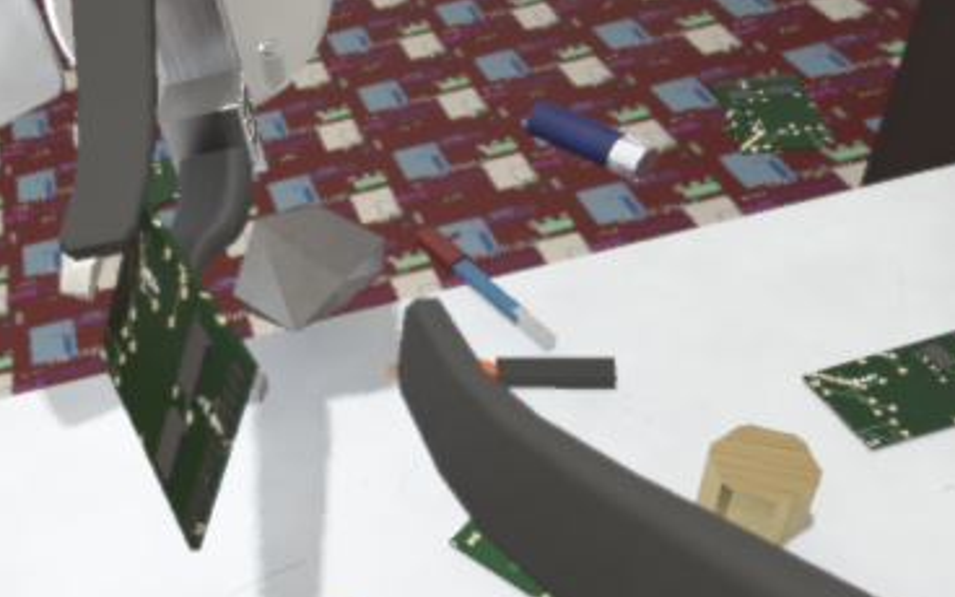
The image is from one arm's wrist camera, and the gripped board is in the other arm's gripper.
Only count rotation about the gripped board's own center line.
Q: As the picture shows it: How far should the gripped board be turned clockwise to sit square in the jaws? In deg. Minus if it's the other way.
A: -32
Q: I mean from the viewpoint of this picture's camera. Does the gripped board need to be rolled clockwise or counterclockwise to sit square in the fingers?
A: Counterclockwise
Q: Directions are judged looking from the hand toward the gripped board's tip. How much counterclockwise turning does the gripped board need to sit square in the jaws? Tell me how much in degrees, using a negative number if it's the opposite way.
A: -32
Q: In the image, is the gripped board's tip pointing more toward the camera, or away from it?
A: Toward
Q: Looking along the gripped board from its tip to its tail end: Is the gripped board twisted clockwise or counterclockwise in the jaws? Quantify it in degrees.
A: Clockwise, 32°
